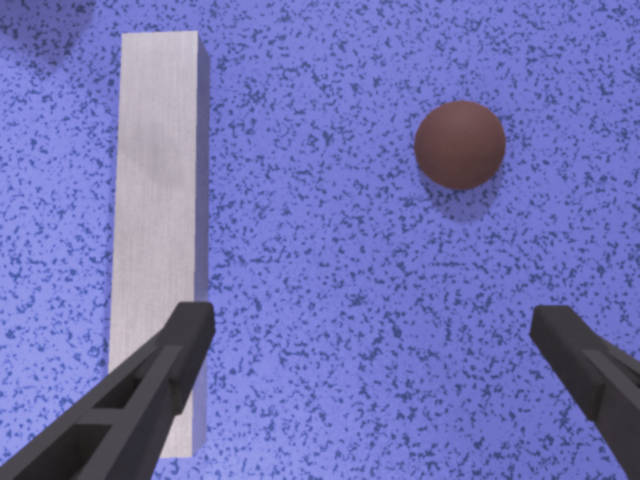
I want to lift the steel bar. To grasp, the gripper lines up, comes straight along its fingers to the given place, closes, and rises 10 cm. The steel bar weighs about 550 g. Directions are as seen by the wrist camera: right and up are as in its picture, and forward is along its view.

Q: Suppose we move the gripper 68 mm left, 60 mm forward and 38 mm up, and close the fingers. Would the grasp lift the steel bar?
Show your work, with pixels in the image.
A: Open fingertips: (61, 185) and (267, 186)
Their height above the table: 8 mm
Way in: clear.
The fingers overlap it by 15 mm from their tips.
Width at the pads: 26 mm
Once gripped, the pads press on it head-on.
Weight: about 550 g
Center of mass: (163, 234)
The pads can hold that.
Answer: Yes.

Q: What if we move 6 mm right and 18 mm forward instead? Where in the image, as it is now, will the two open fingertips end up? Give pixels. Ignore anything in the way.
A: (250, 307) and (524, 310)

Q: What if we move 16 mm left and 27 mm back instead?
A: (95, 341) and (504, 345)
